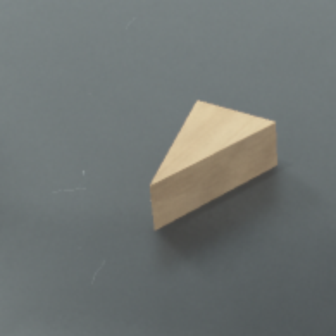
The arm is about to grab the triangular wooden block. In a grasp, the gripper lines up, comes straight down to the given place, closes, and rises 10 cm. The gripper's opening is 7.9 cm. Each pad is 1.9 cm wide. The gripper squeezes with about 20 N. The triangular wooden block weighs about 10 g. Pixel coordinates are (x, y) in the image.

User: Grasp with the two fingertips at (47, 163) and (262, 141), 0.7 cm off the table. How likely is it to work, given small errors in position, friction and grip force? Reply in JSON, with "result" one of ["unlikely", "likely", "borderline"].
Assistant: {"result": "unlikely"}
